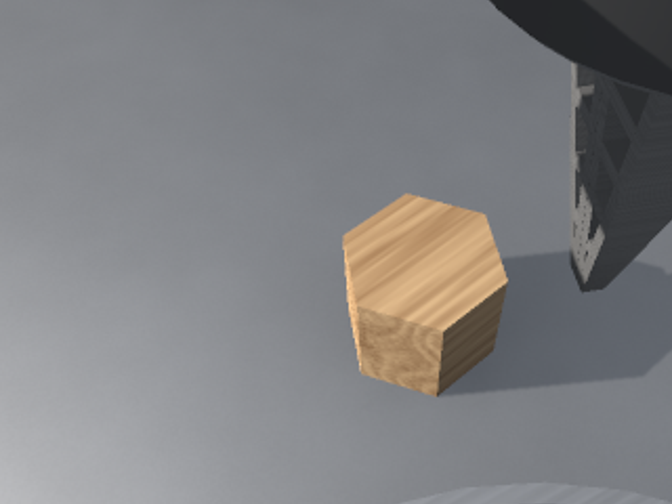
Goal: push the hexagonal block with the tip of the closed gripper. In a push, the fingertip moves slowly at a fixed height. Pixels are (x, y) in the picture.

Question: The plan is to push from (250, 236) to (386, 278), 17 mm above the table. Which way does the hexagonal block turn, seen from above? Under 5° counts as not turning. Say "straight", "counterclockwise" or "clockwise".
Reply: straight
